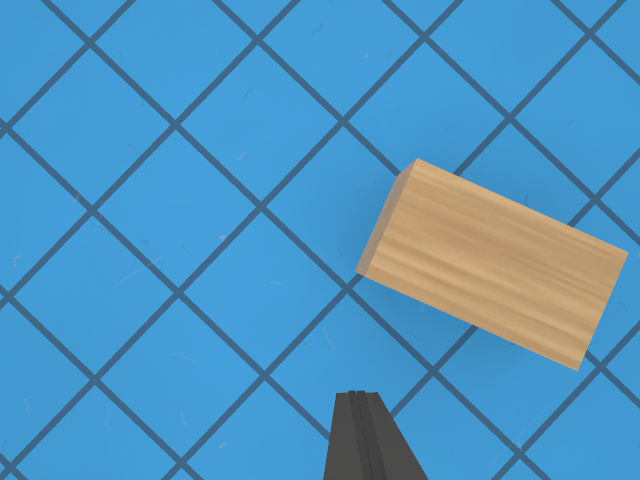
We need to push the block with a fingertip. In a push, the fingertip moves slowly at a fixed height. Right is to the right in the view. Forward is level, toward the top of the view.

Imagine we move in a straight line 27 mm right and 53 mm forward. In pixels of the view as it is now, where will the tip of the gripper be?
[464, 191]

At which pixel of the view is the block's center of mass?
[477, 262]

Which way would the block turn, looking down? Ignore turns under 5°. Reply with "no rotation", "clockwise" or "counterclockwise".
clockwise
